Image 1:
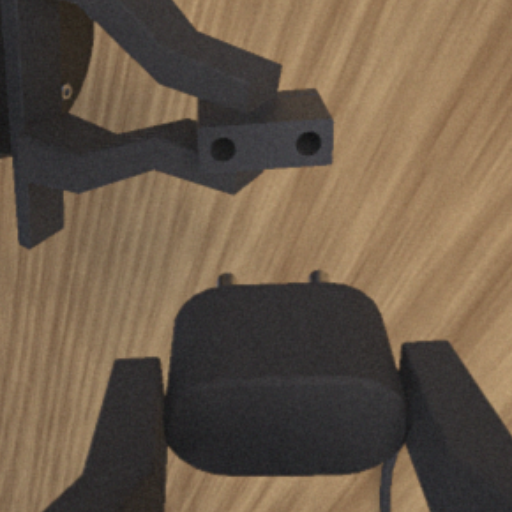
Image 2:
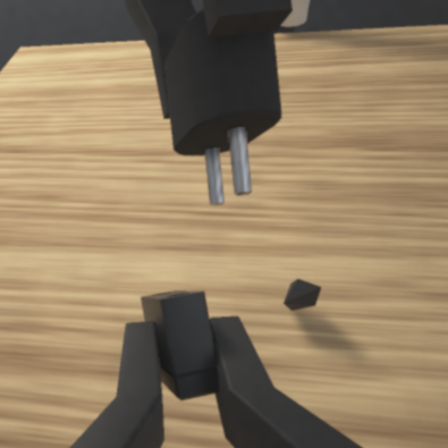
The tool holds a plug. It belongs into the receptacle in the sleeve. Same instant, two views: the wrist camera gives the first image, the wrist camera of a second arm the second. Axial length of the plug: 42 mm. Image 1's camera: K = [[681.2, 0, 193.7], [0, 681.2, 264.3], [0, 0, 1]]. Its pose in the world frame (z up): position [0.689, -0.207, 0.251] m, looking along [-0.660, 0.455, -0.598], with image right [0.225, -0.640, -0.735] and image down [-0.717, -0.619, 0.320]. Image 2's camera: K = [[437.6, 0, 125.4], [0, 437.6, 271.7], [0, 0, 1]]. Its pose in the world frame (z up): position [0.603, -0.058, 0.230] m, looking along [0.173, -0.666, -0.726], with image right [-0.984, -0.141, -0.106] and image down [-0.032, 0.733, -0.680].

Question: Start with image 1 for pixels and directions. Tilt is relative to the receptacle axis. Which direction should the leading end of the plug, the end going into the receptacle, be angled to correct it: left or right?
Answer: left
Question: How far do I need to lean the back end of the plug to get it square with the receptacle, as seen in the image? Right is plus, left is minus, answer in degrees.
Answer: 3.7°
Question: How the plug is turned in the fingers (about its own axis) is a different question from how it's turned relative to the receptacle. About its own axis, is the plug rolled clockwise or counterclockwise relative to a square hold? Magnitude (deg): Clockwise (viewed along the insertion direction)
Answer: 0.1 degrees counterclockwise
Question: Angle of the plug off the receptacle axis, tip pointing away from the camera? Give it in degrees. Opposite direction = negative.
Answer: -2.7
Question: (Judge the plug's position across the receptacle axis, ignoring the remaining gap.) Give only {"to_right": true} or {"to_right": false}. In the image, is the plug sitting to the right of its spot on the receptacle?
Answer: {"to_right": false}
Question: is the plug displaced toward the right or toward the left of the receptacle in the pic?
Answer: toward the left
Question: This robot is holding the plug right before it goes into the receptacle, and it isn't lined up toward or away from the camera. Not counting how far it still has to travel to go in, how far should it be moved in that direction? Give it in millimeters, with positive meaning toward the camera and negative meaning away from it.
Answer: +20.2 mm
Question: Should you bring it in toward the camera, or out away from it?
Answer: In toward the camera
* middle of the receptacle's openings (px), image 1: [265, 146]
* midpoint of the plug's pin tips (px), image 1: [272, 278]
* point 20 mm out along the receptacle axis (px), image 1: [275, 183]
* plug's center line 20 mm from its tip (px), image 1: [277, 340]
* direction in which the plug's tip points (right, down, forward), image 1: [0.05, -0.56, 0.83]
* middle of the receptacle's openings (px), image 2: [168, 294]
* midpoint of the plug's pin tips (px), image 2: [229, 200]
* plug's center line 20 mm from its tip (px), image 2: [221, 125]
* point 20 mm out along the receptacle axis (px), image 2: [155, 220]
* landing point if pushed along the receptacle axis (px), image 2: [243, 280]
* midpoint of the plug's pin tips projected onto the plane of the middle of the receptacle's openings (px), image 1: [263, 229]
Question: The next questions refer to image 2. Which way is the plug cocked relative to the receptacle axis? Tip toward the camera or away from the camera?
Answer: away
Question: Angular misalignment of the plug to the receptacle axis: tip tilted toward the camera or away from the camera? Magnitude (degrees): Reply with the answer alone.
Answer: 2.0 degrees away
